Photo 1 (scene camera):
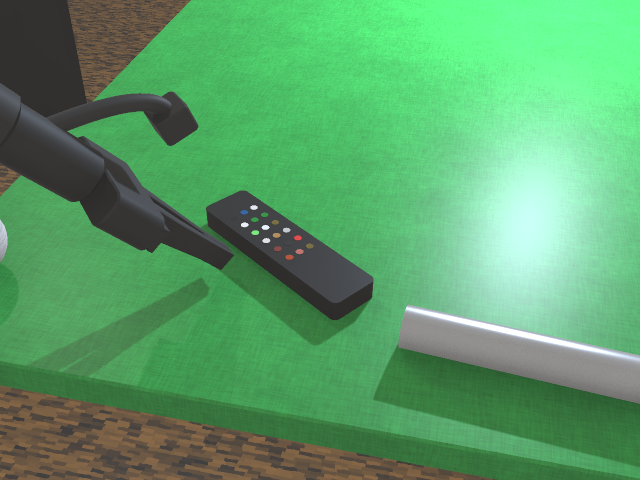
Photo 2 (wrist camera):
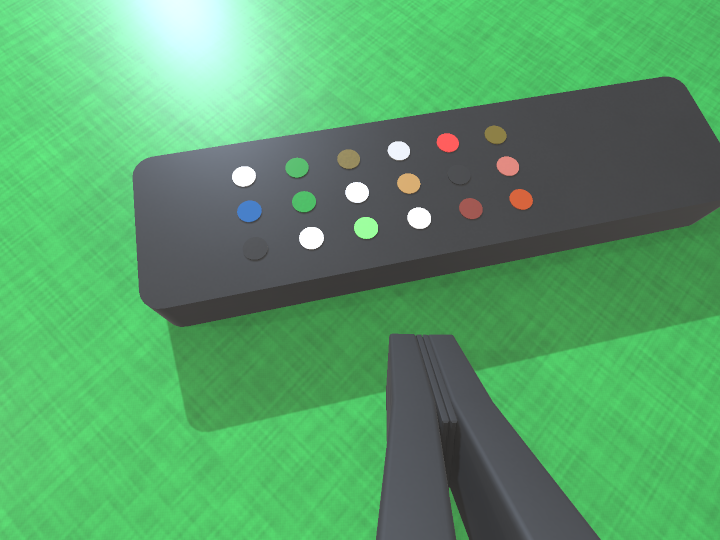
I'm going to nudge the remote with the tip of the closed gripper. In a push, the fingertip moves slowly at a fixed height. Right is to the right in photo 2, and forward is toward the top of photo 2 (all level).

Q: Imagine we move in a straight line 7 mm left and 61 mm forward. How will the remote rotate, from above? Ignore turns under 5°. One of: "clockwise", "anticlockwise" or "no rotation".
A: clockwise

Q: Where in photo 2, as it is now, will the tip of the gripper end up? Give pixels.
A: (389, 169)

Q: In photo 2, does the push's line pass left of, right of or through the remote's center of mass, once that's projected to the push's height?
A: Left of it

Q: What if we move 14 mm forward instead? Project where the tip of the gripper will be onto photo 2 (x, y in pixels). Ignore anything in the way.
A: (416, 315)

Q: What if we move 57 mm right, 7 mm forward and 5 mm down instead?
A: (611, 343)

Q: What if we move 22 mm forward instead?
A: (415, 285)

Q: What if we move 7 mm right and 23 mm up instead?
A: (465, 348)
